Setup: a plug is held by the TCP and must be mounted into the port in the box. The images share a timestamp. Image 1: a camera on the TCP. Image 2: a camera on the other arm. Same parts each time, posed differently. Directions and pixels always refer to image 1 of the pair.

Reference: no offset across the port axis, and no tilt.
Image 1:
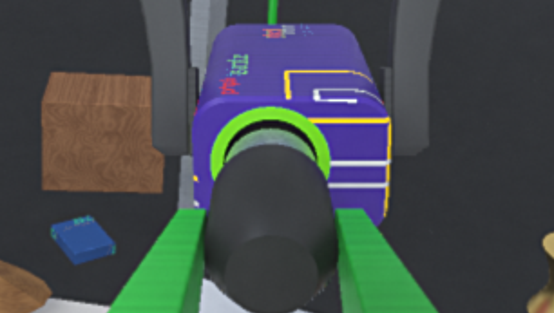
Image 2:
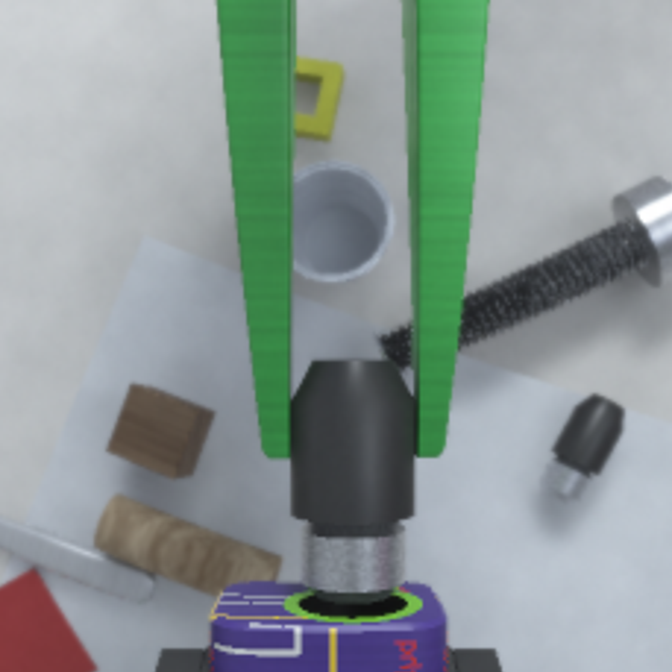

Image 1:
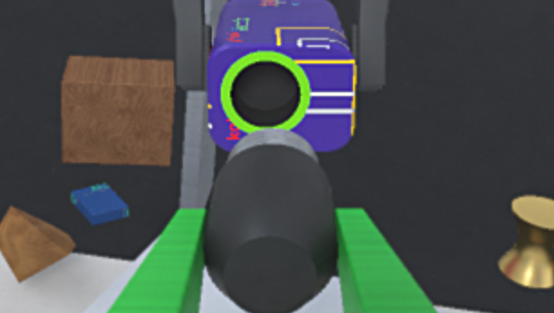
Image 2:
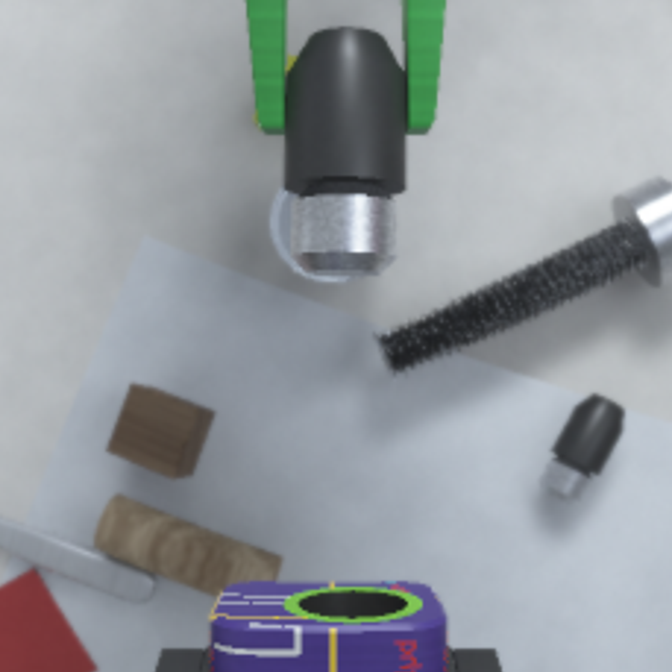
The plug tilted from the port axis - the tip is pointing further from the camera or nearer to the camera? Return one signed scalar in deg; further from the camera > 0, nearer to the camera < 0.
-1
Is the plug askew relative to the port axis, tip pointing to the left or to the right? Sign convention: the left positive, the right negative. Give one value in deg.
-1
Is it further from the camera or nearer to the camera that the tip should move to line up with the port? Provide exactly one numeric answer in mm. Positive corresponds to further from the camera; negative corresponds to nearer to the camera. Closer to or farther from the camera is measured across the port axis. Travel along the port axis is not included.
+3.9
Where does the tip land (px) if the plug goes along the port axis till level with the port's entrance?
[271, 80]

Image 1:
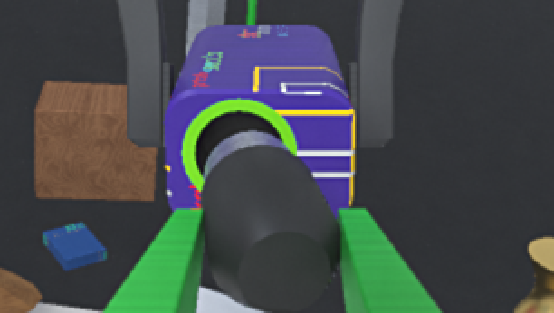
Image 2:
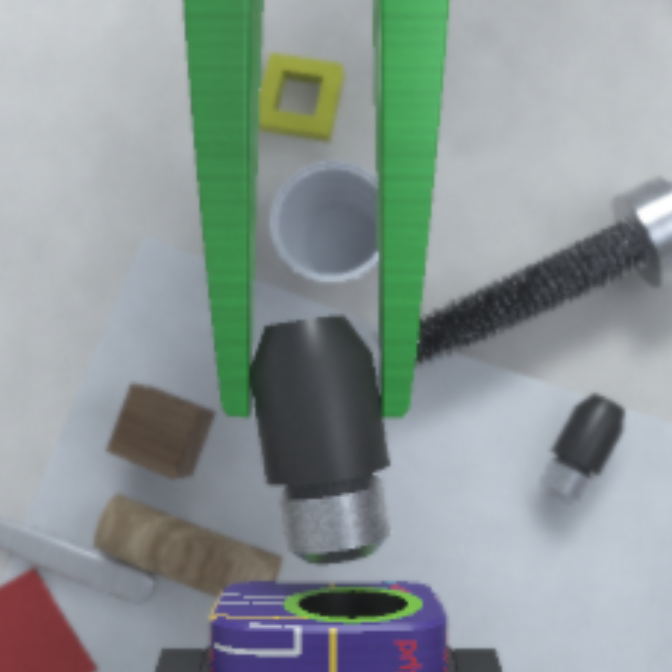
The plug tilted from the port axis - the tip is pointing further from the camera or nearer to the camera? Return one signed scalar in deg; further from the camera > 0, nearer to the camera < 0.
+1
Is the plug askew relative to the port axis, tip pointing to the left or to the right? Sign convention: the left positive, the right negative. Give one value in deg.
+9
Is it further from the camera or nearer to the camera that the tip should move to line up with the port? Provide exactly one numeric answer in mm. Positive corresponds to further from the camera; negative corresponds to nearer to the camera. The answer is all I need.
+0.2
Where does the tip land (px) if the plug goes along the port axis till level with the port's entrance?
[249, 153]

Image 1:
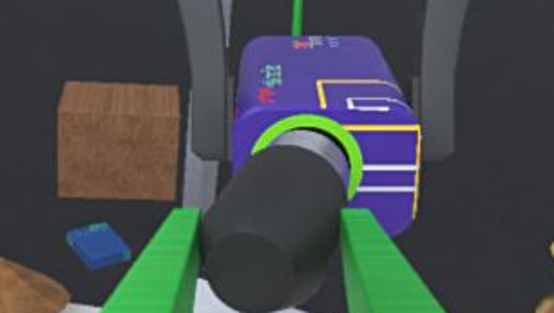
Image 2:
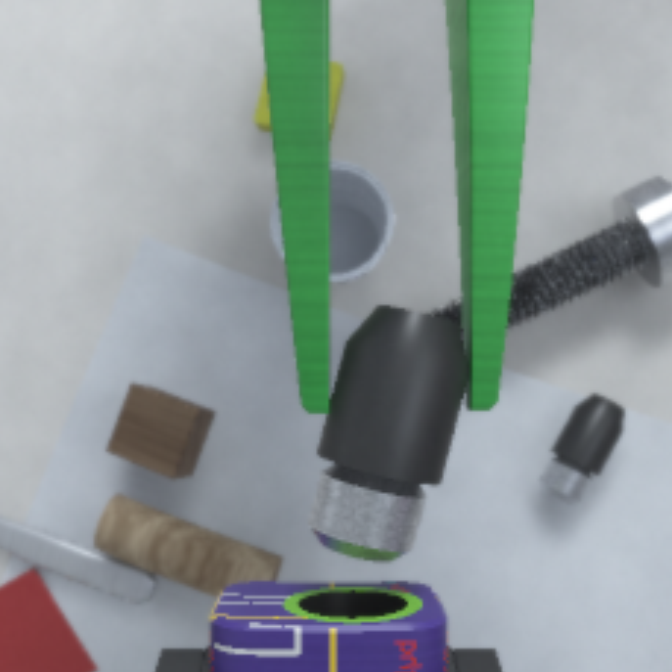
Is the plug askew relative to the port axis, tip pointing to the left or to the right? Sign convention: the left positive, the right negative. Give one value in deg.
-14
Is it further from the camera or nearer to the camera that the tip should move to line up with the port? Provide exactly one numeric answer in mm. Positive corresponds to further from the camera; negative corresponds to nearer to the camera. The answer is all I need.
+4.1
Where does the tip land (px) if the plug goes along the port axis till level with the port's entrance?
[304, 149]

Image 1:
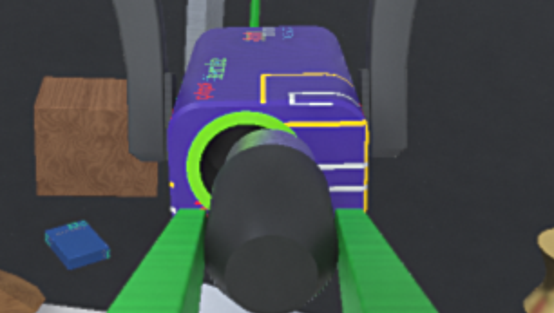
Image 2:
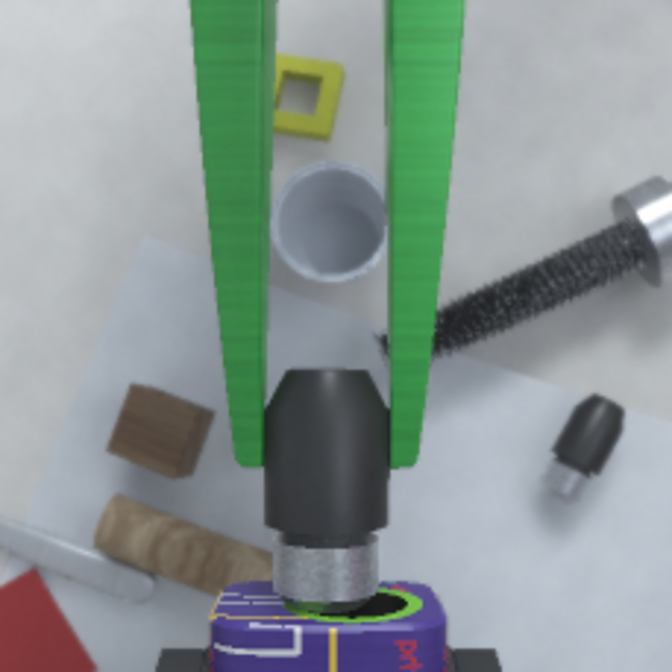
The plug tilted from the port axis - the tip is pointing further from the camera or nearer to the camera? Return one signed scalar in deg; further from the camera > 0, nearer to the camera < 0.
0
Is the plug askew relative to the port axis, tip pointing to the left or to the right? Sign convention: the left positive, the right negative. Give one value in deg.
0
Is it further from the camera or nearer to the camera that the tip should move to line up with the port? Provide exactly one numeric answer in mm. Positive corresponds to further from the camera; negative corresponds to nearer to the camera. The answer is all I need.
+0.4
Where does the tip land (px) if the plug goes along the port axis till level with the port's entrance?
[270, 166]
